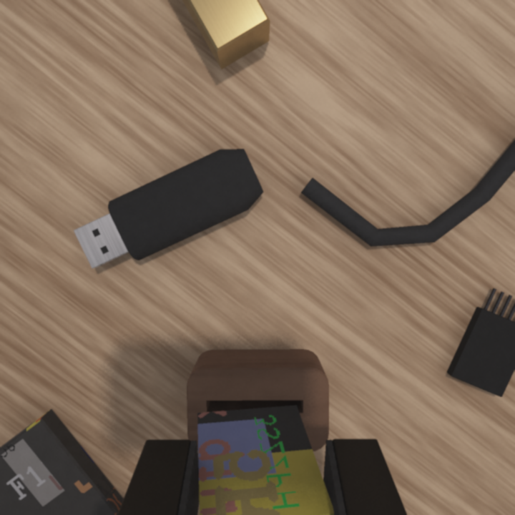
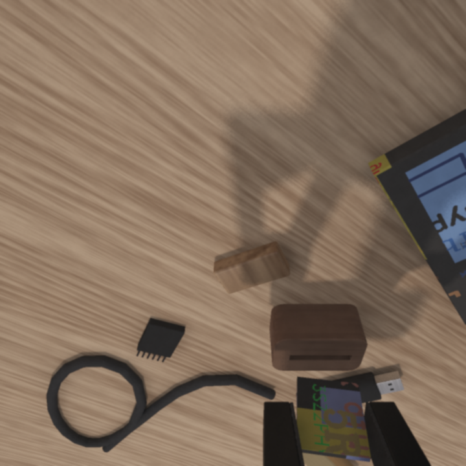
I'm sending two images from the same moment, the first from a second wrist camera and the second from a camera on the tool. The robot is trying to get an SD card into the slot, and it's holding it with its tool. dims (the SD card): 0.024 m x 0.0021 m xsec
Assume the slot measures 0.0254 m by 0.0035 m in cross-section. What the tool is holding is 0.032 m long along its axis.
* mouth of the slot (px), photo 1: (254, 406)
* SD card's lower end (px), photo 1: (247, 412)
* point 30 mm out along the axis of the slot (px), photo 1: (253, 467)
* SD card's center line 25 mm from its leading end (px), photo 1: (263, 494)
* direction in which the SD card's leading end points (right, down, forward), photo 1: [-0.14, -0.31, 0.94]
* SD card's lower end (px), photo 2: (327, 381)
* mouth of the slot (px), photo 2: (320, 357)
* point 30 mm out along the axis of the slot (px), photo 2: (333, 431)
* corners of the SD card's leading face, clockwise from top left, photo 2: (297, 376), (358, 383), (357, 387), (296, 379)
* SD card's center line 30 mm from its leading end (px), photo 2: (332, 449)
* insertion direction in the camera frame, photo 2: [0.00, -0.65, 0.76]
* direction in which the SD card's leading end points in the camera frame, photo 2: [0.14, -0.44, 0.89]
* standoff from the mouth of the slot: 9.2 mm
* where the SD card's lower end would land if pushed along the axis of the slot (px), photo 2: (323, 361)
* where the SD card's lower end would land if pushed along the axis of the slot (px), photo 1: (248, 397)

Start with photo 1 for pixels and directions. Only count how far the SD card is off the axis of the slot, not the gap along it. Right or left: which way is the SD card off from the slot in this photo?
It's off to the left.

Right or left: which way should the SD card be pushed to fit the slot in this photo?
It should be pushed to the right.

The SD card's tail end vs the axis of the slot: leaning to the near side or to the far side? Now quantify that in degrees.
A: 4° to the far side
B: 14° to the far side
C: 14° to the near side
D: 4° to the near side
B

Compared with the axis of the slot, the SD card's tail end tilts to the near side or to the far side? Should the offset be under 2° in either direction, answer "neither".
far side

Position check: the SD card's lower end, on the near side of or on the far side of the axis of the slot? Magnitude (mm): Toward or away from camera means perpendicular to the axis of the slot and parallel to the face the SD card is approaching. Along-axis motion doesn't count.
near side, 2.3 mm

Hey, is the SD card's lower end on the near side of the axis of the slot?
yes

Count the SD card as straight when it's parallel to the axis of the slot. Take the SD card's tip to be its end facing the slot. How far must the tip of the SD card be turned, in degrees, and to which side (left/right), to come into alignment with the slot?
9 degrees, right

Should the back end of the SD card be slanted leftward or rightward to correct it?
It should be slanted leftward.

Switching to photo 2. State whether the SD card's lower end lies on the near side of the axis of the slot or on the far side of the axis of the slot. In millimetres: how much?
far side, 2.7 mm

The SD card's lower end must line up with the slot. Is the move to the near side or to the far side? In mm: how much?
near side, 2.7 mm
